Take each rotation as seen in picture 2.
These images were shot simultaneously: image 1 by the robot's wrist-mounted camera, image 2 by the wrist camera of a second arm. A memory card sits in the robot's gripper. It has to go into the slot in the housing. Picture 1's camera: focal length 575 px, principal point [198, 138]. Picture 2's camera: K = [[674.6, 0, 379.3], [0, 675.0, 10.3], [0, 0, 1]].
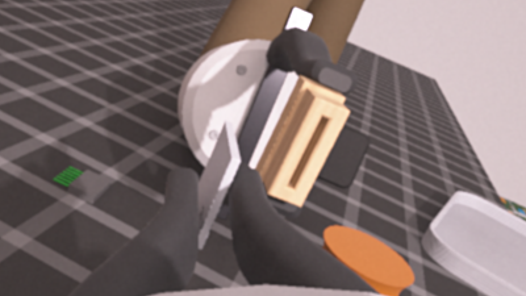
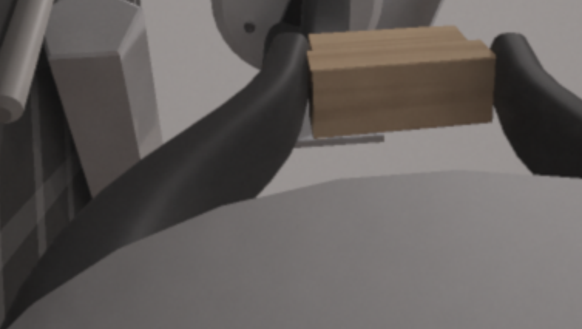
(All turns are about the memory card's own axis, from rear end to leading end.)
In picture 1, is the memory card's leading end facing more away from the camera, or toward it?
away
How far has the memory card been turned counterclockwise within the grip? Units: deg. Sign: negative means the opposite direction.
21
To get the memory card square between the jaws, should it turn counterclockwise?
no
